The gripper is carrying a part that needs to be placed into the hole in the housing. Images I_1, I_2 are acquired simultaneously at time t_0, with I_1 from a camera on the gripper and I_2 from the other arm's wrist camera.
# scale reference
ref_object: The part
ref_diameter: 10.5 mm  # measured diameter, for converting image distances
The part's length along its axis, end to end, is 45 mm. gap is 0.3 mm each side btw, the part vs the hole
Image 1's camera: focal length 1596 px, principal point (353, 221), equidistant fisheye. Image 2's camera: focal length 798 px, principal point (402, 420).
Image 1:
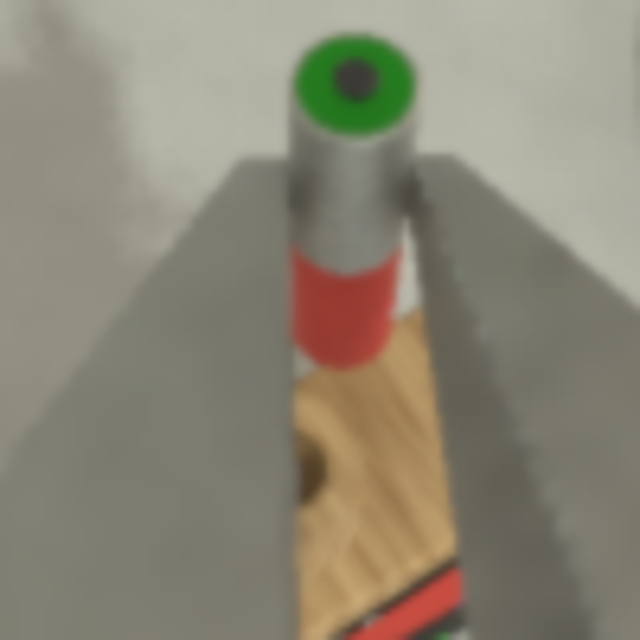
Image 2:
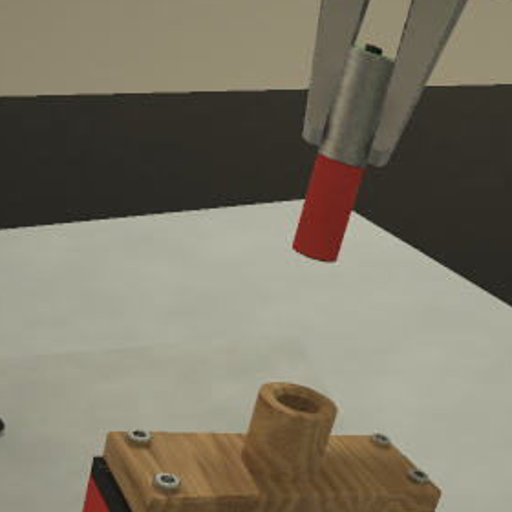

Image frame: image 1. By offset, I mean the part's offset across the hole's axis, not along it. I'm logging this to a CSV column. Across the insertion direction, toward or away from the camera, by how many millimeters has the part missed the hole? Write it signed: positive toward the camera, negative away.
-2.4
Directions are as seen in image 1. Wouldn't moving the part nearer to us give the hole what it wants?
Yes
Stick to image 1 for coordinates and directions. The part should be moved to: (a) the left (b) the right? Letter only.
a
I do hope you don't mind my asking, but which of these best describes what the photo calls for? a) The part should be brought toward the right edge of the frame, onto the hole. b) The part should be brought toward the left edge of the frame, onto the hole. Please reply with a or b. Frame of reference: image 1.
b
